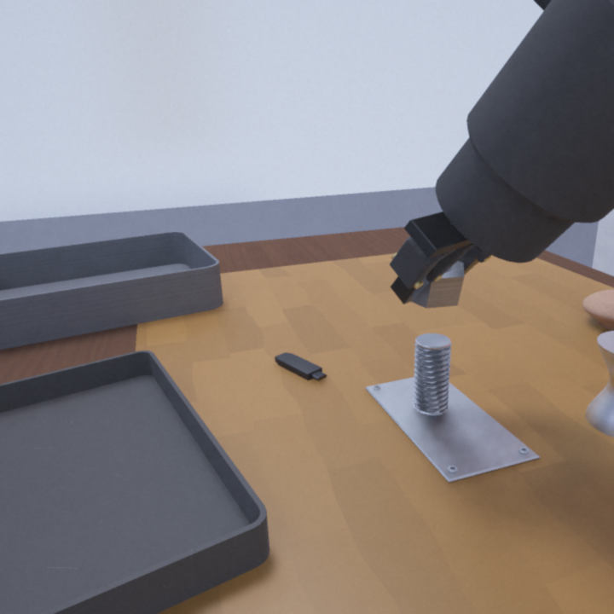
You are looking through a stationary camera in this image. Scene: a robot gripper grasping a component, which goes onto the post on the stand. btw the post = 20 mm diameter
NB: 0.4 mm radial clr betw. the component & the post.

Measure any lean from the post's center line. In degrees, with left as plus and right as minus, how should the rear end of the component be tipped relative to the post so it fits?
+8°

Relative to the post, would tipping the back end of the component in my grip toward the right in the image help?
No

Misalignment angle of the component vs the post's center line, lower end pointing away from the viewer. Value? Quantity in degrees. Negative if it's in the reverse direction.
6

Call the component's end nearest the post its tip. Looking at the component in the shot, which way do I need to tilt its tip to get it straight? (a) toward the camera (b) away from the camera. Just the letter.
a

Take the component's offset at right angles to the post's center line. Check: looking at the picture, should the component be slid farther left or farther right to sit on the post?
Farther right

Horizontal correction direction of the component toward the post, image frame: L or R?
R

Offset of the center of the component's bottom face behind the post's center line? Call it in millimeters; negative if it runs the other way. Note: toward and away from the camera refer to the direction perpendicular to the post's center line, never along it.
3.2

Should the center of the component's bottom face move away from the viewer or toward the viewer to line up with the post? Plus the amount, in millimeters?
Toward, 3.2 mm

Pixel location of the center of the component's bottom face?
(427, 293)

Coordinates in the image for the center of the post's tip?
(433, 339)

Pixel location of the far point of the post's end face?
(433, 333)

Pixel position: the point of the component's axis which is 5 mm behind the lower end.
(428, 285)

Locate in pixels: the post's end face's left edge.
(416, 338)

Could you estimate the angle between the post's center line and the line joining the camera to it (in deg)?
66°

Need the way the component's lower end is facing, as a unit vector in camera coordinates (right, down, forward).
[-0.08, 0.88, 0.46]

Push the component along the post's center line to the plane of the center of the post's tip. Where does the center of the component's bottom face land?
(425, 337)
